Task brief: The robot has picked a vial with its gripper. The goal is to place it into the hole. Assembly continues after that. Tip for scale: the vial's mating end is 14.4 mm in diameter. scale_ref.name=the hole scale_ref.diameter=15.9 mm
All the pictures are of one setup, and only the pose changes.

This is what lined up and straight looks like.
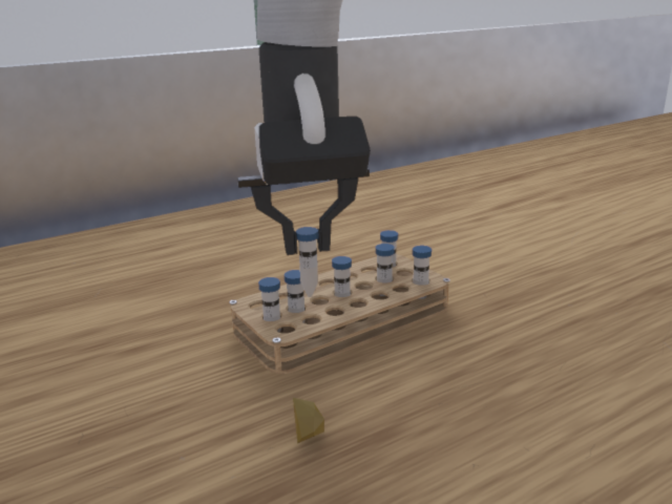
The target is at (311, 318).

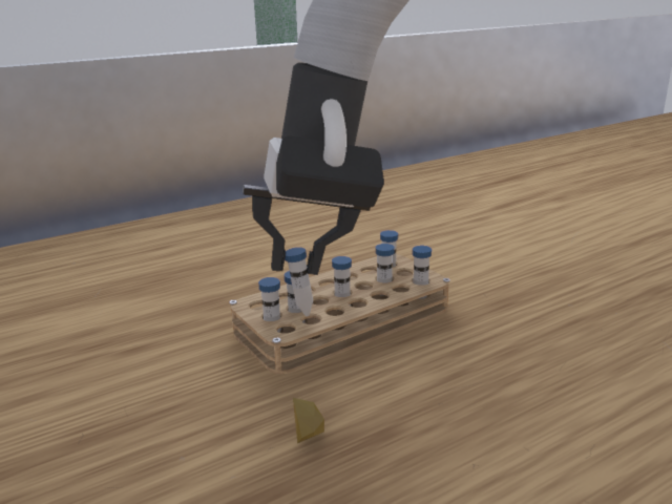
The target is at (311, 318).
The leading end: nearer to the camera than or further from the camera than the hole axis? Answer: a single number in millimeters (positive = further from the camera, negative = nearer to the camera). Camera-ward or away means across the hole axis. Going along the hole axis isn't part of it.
-2.8
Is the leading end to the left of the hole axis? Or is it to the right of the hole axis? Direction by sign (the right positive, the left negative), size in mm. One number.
-2.9
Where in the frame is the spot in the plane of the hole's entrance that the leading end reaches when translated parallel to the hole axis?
(307, 320)

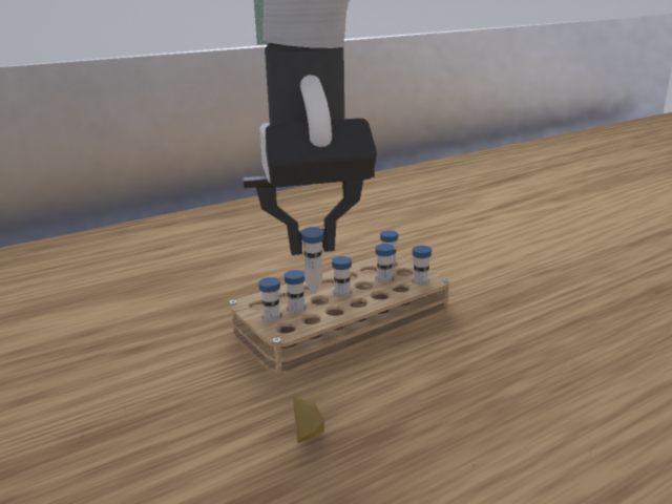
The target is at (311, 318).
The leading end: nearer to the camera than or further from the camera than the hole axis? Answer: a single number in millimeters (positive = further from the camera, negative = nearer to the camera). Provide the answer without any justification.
+5.1
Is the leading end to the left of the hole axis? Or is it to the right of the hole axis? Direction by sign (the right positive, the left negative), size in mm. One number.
+3.3
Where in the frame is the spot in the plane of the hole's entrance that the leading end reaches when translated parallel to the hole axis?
(314, 315)

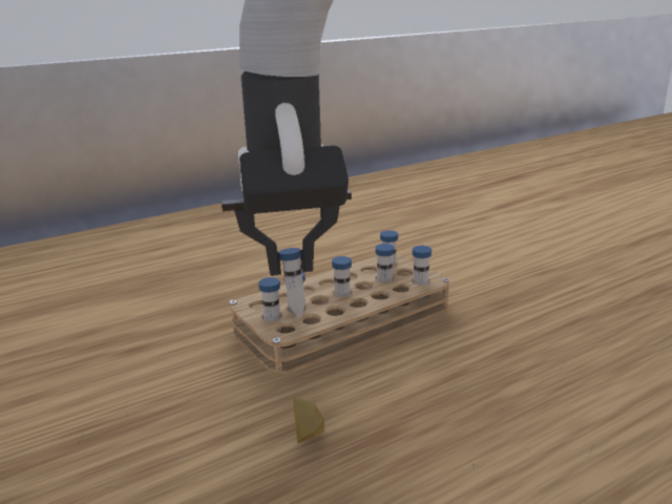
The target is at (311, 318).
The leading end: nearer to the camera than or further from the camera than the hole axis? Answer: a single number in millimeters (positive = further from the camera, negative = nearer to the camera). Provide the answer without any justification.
-2.1
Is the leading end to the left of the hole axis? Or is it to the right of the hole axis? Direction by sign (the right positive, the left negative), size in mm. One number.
-9.8
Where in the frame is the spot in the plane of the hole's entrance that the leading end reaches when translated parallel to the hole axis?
(299, 320)

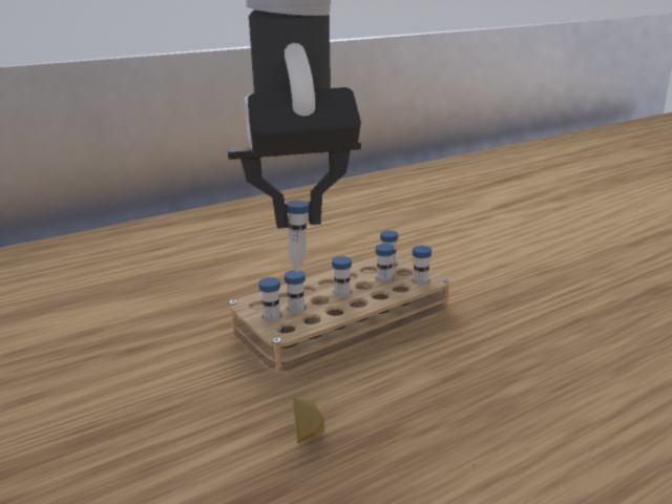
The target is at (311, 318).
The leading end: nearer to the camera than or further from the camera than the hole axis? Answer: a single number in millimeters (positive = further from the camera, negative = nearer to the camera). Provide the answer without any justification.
+4.7
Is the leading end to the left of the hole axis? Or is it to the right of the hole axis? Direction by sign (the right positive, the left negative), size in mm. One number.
-9.7
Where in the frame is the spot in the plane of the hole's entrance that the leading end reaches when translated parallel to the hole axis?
(299, 316)

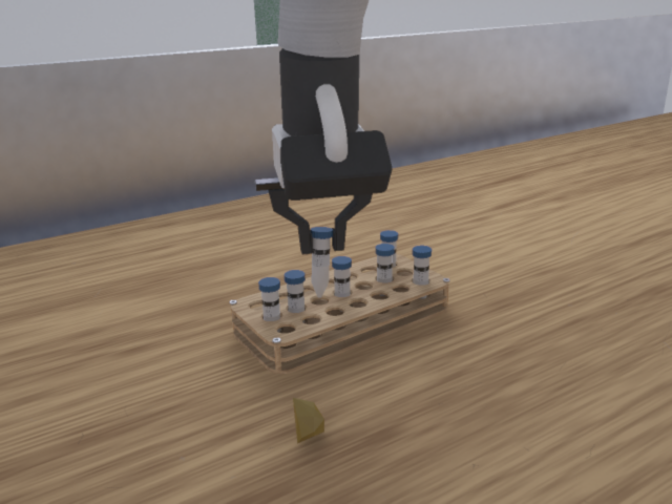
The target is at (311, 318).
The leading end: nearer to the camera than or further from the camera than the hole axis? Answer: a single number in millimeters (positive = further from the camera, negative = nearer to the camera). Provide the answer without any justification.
+1.0
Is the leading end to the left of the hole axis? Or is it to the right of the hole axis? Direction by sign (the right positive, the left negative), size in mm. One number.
+7.9
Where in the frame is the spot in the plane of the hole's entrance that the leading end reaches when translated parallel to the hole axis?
(320, 317)

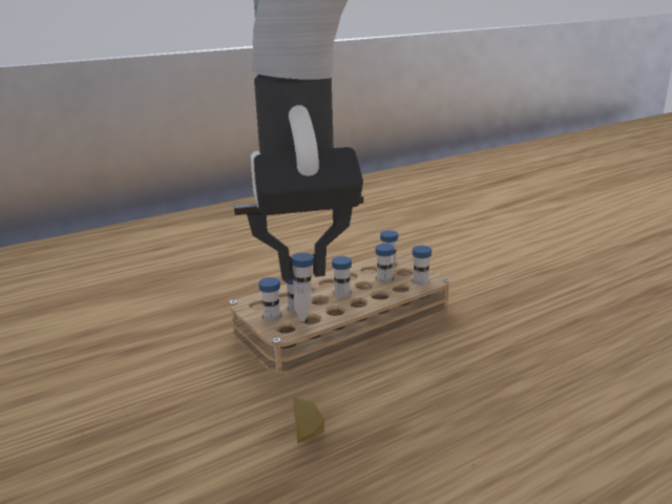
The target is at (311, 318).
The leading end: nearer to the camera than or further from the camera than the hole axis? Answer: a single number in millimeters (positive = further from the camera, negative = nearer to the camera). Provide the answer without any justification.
-2.3
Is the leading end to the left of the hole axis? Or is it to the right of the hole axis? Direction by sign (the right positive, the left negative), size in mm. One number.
-7.2
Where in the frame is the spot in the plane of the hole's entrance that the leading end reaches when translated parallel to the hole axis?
(302, 320)

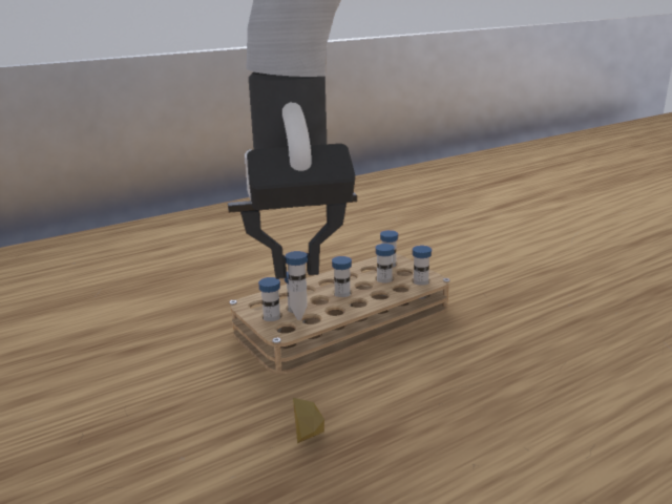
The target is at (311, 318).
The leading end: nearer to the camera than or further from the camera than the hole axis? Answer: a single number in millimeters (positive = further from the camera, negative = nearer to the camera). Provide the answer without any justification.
-1.6
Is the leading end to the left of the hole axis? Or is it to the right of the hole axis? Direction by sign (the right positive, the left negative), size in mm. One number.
-9.8
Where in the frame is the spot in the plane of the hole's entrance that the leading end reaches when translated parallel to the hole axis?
(299, 320)
